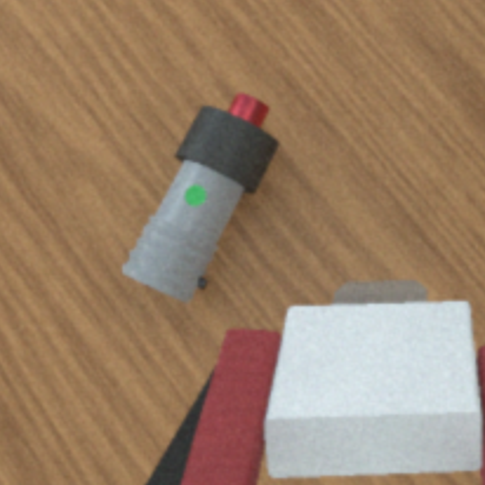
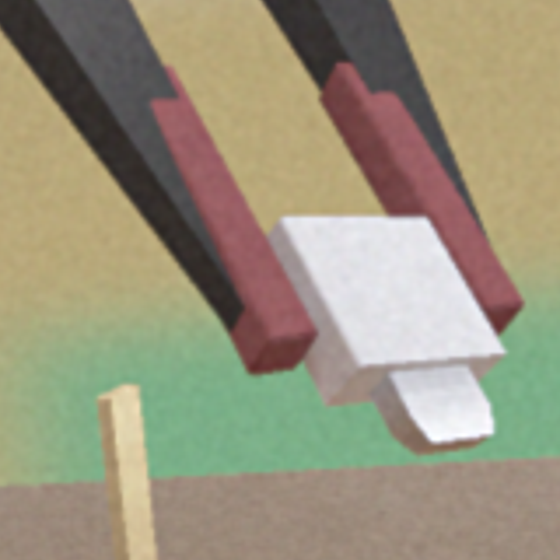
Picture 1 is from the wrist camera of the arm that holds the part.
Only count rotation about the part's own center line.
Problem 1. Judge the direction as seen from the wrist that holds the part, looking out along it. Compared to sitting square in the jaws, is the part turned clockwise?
No
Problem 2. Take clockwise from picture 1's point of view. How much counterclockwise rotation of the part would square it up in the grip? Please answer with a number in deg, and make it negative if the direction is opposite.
-7
